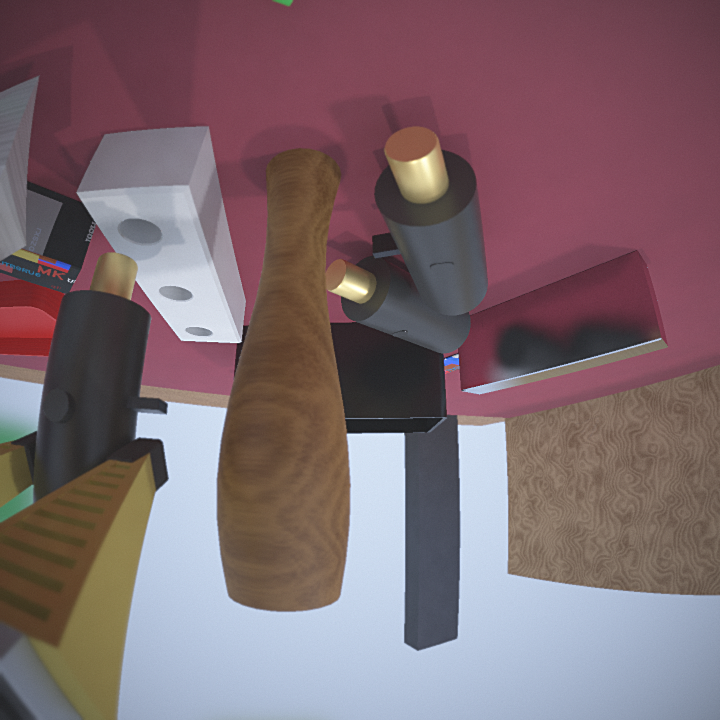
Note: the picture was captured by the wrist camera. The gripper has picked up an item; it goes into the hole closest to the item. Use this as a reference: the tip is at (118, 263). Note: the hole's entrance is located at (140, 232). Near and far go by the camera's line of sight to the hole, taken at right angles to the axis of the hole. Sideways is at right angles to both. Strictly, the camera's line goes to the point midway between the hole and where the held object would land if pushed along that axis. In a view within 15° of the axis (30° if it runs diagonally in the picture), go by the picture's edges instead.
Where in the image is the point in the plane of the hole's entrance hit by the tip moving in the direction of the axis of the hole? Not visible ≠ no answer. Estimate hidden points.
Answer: (125, 239)
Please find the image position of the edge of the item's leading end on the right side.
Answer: (137, 267)
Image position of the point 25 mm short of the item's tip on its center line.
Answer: (101, 334)
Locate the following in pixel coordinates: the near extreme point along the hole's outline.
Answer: (144, 220)
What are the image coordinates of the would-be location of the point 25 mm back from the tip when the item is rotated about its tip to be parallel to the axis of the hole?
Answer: (101, 334)
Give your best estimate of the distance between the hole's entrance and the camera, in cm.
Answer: 13.7 cm
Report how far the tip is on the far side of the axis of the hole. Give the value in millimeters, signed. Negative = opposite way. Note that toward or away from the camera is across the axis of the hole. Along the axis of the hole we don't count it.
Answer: 7
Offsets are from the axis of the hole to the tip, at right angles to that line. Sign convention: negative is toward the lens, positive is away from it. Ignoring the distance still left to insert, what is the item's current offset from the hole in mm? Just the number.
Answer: 7
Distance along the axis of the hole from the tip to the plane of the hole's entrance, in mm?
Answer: 9 mm
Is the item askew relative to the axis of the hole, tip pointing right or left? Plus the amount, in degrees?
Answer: 0°
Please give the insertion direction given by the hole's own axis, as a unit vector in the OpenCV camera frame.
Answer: [0.00, -0.96, 0.29]
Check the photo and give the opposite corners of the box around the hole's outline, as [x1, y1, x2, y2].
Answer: [118, 219, 161, 244]
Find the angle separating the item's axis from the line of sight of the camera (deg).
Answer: 64
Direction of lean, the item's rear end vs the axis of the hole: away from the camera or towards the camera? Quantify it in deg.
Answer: 0°
